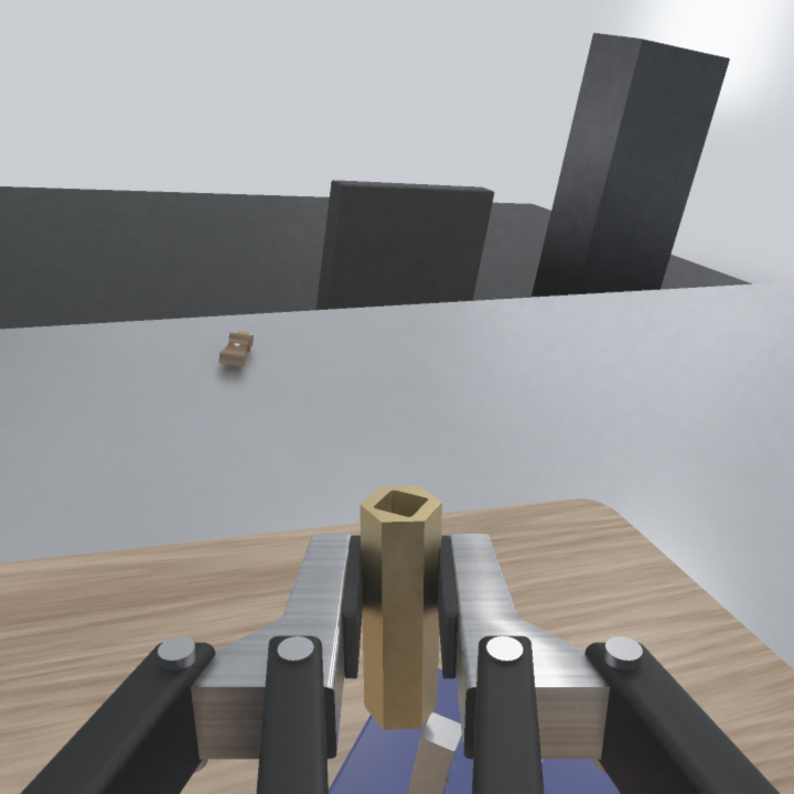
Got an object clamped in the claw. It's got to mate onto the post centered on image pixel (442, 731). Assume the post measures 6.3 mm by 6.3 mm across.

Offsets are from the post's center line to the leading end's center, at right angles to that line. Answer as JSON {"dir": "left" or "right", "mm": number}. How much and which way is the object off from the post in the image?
{"dir": "left", "mm": 8.1}

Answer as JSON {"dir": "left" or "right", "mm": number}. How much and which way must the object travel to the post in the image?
{"dir": "right", "mm": 8.1}

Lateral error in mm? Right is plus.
-8.1 mm

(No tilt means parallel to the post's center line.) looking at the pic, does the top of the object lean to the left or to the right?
left

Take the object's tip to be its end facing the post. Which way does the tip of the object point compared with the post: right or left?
Right

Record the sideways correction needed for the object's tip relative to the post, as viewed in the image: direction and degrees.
Left, 9°

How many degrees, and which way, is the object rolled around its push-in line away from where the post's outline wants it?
7° clockwise.

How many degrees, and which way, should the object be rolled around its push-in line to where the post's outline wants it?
7° counterclockwise.

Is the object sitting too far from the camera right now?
Yes
